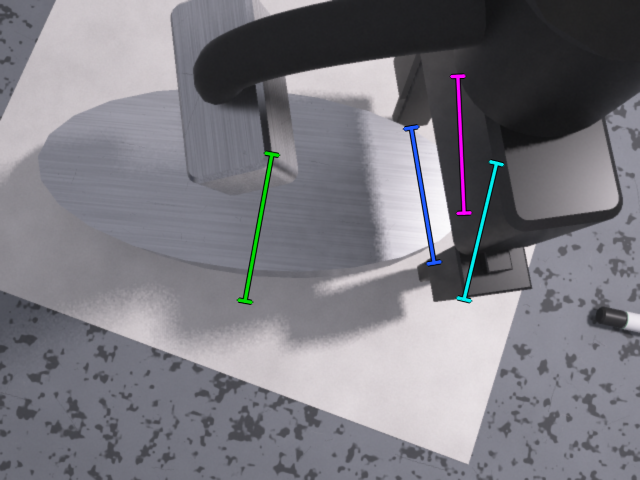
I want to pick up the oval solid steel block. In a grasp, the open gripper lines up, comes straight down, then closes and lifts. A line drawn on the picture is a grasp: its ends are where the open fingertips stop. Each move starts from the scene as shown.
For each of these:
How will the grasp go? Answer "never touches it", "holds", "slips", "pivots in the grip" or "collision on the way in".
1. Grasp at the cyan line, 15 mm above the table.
never touches it
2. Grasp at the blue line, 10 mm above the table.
slips
